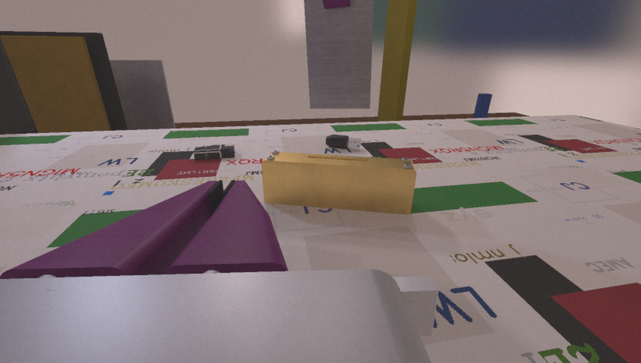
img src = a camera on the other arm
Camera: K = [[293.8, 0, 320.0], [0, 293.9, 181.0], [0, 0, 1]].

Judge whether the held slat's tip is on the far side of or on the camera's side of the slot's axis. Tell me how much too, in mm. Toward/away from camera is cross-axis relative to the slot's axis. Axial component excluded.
6.9 mm to the far side
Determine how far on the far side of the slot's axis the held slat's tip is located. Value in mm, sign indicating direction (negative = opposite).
+6.9
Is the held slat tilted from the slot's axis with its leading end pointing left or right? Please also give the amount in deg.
3° right
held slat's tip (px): [339, 108]
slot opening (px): [337, 158]
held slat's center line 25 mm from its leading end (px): [339, 70]
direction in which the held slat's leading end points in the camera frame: [0.04, 0.89, 0.45]
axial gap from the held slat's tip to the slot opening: 34.6 mm
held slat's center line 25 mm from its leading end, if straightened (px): [341, 70]
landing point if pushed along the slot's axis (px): [338, 155]
